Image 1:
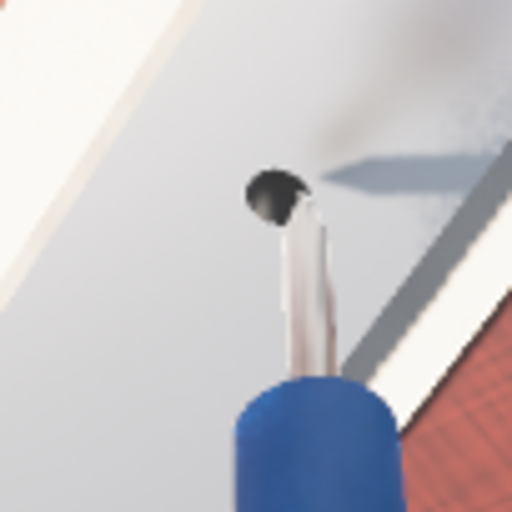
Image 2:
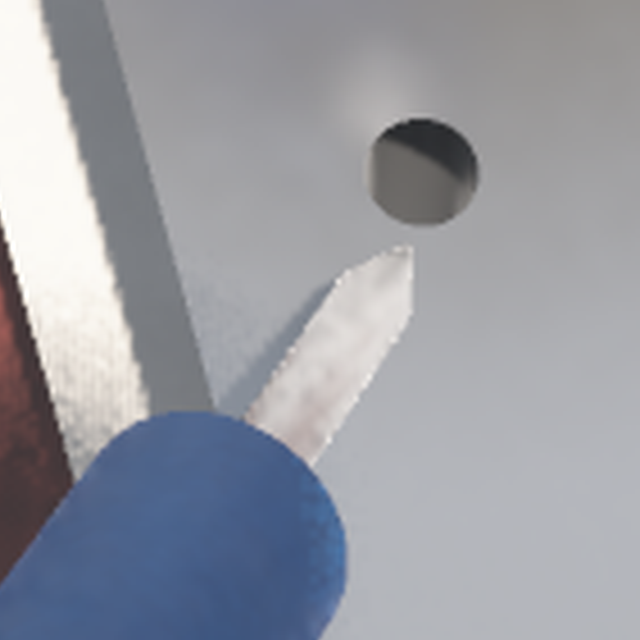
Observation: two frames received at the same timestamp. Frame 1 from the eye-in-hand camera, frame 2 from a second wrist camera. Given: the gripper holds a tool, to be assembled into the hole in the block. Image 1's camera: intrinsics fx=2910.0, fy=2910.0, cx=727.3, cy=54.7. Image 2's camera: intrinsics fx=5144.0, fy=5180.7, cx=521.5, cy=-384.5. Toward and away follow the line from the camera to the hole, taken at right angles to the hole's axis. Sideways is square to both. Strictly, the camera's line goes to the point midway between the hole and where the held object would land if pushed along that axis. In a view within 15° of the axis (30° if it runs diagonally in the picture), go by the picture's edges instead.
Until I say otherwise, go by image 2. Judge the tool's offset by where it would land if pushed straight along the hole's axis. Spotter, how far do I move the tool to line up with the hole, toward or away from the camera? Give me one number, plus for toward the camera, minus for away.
+2.6 mm
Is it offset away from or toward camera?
Away
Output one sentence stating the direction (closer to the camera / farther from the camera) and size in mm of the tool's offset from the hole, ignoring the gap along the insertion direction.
The tool is 2.6 mm farther from the camera.
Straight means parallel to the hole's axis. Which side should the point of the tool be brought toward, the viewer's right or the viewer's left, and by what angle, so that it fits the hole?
The viewer's left, 12°
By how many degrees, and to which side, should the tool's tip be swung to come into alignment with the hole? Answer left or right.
12 degrees, left
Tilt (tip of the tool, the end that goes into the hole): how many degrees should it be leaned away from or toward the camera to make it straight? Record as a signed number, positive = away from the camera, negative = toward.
7°
